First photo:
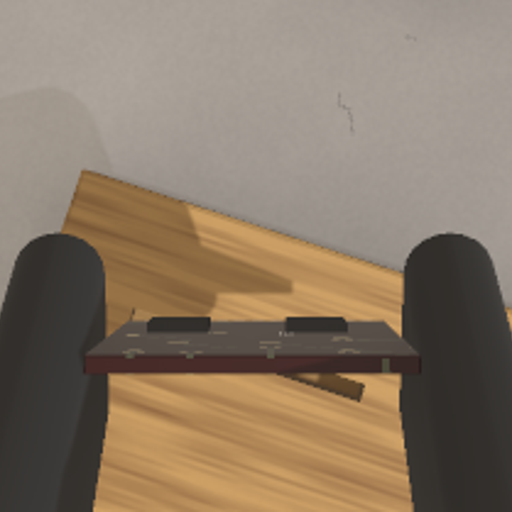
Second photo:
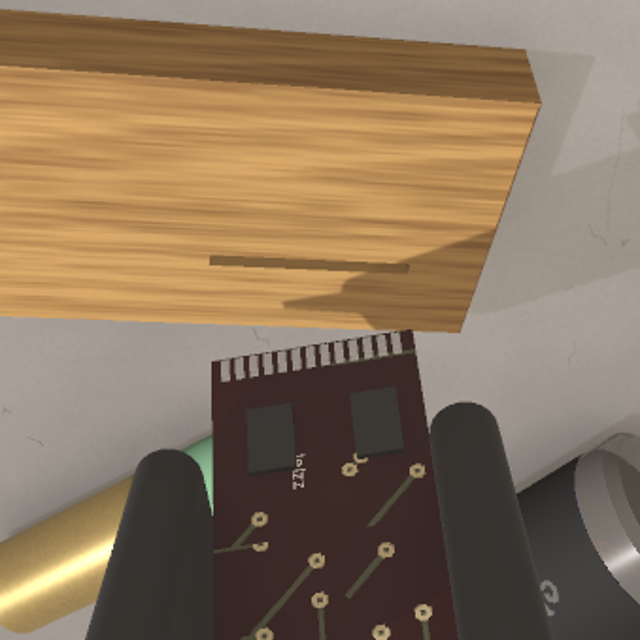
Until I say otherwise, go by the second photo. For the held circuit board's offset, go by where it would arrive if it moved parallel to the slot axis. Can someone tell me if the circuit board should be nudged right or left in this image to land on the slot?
It should be nudged right.
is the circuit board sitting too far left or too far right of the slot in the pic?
too far left
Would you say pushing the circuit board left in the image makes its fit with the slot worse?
Yes
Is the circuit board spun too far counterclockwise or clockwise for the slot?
Counterclockwise
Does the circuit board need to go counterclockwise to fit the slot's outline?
No
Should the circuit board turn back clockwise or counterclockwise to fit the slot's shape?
clockwise
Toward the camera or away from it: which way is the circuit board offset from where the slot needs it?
Away
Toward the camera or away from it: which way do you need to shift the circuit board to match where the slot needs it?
Toward
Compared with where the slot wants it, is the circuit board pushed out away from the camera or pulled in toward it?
Pushed out
